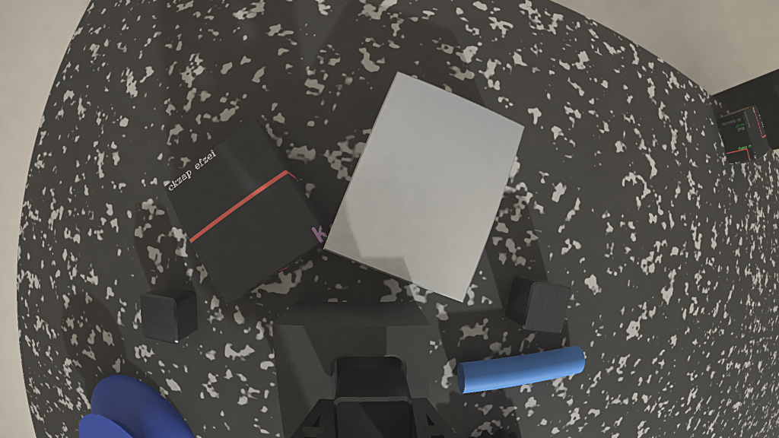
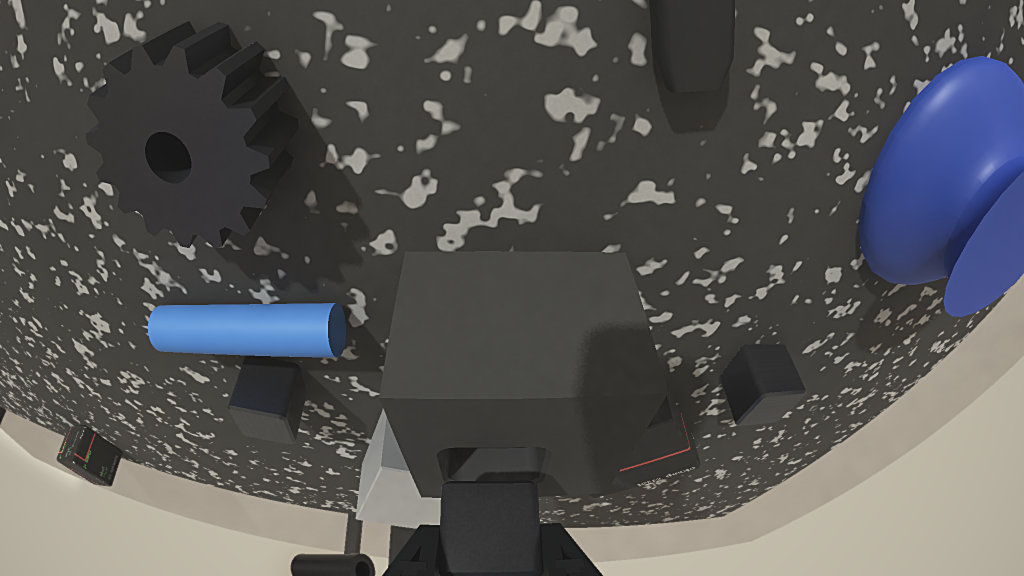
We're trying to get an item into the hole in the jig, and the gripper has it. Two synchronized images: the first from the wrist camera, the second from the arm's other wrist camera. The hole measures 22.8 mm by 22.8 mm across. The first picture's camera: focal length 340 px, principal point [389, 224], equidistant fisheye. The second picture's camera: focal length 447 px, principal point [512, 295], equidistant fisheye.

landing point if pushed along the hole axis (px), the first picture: [372, 387]
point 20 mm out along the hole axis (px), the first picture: [369, 419]
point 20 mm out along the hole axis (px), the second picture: [496, 552]
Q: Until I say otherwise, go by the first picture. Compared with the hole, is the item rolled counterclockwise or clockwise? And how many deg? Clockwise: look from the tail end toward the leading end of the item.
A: 0°
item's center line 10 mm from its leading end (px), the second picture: [490, 536]
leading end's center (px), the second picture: [489, 494]
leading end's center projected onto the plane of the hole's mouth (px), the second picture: [489, 469]
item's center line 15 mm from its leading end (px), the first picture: [373, 420]
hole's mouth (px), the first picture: [369, 388]
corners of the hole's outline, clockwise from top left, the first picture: [333, 357], [403, 357], [403, 416], [336, 416]
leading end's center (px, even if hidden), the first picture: [372, 396]
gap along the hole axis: 0.0062 m
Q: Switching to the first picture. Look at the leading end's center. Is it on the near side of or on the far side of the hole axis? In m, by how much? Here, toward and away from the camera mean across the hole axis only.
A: near side, 0.0003 m
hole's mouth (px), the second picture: [494, 469]
